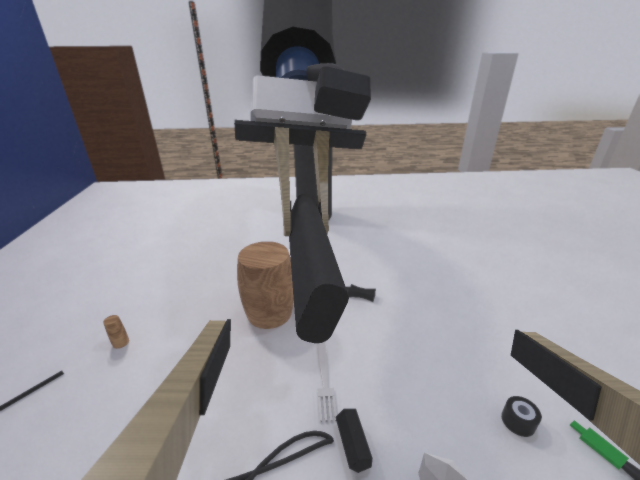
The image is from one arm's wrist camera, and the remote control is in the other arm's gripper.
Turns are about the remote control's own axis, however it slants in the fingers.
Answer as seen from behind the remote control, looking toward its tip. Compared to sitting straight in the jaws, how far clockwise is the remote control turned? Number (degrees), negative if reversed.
-17
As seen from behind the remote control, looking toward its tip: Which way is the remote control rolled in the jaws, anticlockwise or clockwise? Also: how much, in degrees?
Anticlockwise, 17 degrees
